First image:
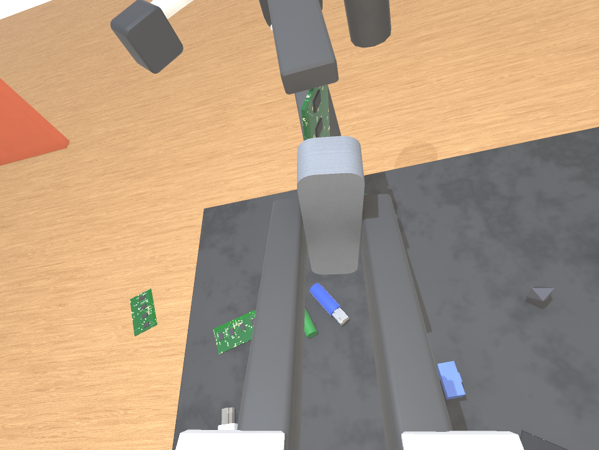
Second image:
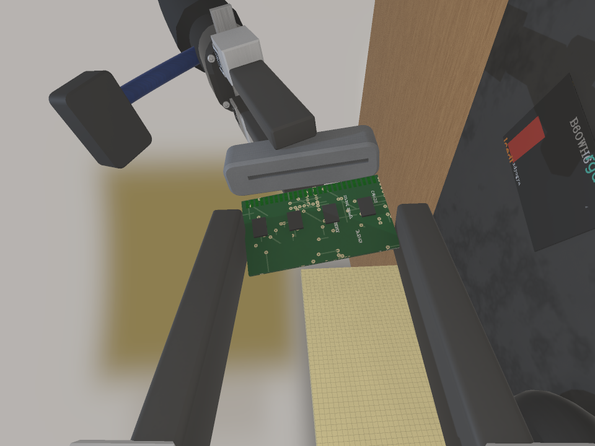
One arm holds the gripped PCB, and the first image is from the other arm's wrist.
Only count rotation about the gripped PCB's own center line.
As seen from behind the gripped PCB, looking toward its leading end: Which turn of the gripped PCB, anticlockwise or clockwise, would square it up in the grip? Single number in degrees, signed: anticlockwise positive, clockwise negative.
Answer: -3

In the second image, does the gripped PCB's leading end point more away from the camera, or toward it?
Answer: away

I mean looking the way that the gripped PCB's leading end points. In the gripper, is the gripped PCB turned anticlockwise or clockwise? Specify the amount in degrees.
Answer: 3° anticlockwise
